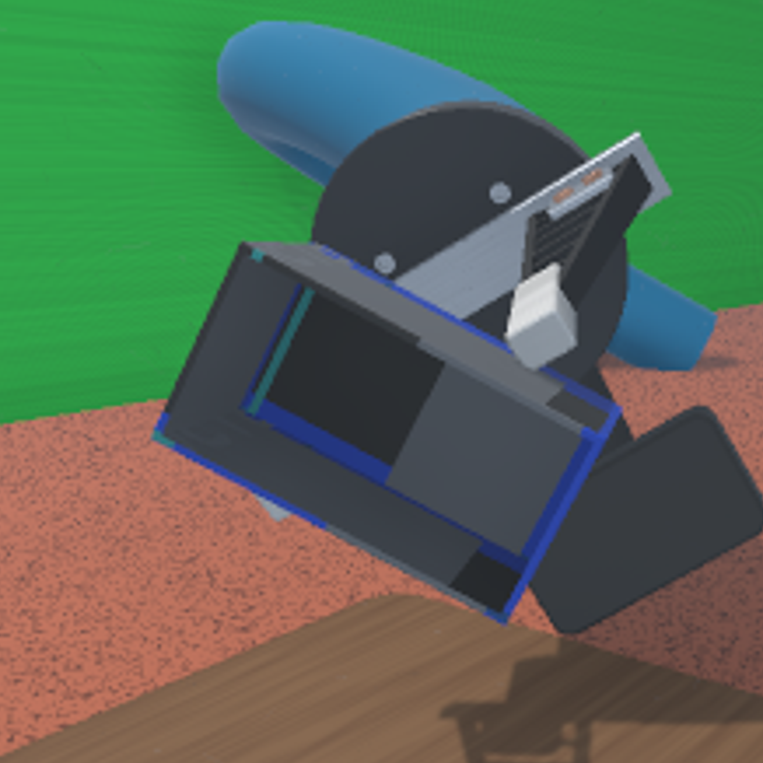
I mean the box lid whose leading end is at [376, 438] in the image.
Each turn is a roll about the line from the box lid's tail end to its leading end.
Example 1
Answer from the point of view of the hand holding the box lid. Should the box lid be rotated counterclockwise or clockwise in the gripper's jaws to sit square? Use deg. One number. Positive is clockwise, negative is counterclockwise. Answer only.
-31
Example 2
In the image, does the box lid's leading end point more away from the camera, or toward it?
toward
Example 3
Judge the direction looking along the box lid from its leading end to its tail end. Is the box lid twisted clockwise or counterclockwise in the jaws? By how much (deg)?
counterclockwise, 31 deg
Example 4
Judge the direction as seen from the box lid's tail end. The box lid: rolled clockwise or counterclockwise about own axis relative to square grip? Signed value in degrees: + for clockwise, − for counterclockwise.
31
